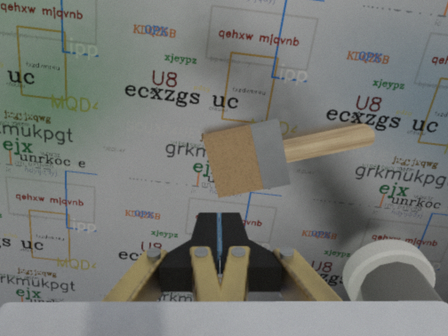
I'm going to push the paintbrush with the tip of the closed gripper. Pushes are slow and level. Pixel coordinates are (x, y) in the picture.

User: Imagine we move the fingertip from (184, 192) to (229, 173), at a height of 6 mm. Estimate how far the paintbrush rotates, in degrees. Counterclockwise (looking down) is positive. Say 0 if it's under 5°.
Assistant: 0
